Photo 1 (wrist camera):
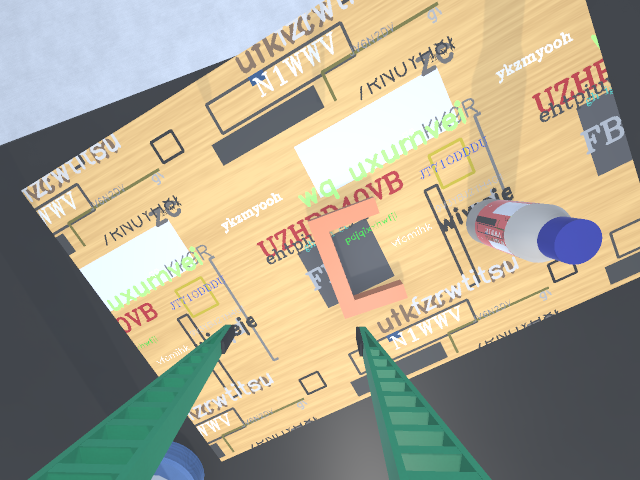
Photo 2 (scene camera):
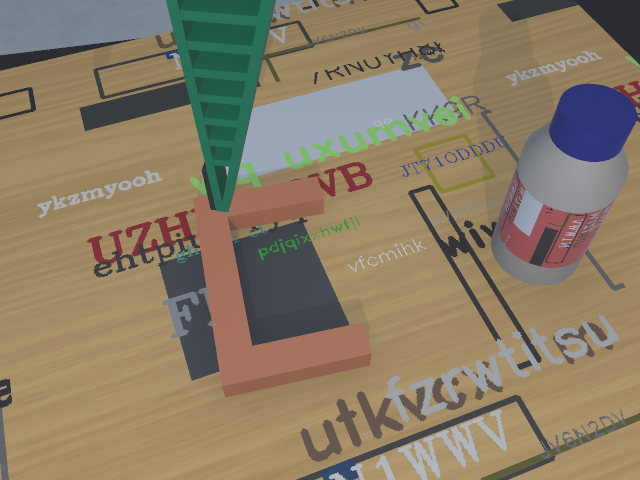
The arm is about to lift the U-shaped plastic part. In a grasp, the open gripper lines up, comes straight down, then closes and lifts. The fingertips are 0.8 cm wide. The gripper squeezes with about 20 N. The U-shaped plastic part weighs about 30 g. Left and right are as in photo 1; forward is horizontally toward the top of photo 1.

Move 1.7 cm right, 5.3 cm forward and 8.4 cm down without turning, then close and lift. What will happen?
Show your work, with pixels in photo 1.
Open fingertips: (278, 229) and (365, 230)
Their height above the table: 0.6 cm
Way in: clear.
The fingers overlap it by 0.6 cm from their tips.
Width at the pads: 1.8 cm
Once gripped, the pads press on it about 20° from head-on.
Weight: about 30 g
Center of mass: (349, 262), 3.9 cm horizontally from the middle of where it's gripped
The pads can hold that.
Answer: It's held firmly, and lifts cleanly.
